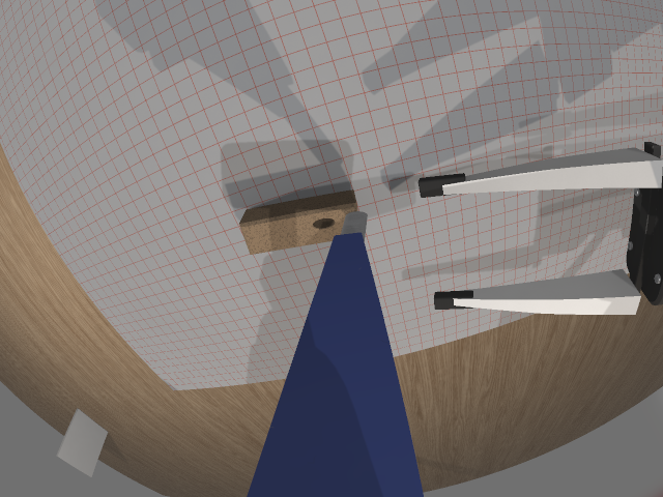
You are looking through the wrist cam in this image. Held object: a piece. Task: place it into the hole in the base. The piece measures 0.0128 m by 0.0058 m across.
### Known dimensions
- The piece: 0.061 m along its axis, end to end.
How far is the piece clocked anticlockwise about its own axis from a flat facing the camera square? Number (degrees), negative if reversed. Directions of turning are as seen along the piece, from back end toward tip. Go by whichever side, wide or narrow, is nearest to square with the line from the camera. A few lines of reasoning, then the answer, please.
Across its tip, its midline runs from (347, 216) to (365, 214)
Square to the camera, that would run from (347, 213) to (365, 217)
So it's rolled about 18° anticlockwise
Answer: 18

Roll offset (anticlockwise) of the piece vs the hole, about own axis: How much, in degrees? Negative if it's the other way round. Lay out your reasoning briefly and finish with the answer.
Across its tip, its midline runs from (347, 216) to (365, 214)
Matched to the hole, that would run from (347, 216) to (365, 214)
So it's rolled about 0°
Answer: 0

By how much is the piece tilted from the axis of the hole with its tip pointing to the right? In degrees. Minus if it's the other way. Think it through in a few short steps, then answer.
Tip at (356, 215)
20 mm back along its center line: (353, 232)
If it were straight, that would be at (359, 232)
The difference has a component of 6.6 px to the left
At about 1.94 px/mm, that's 6.6 / 1.94 = 3.4 mm
Its back end leans asin(3.4 / 20) = 10° that way, so its tip points to the right
Answer: 10

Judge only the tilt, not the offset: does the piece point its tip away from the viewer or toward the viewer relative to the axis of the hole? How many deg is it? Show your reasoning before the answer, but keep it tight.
If it were straight, the piece would be seen about 27° from end-on
It's seen about 26° from end-on
Its back end leans 27 - 26 = 1° toward the viewer, so its tip points away from the viewer
Answer: away, 1°

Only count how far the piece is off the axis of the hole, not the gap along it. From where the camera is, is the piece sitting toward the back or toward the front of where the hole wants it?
front

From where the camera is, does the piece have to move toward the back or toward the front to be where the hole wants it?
back
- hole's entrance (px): (323, 223)
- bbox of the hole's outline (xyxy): [312, 218, 334, 228]
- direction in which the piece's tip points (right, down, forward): [0.15, -0.52, 0.84]
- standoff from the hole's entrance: 2.5 mm
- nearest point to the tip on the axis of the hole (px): (323, 225)
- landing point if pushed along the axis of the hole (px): (356, 213)
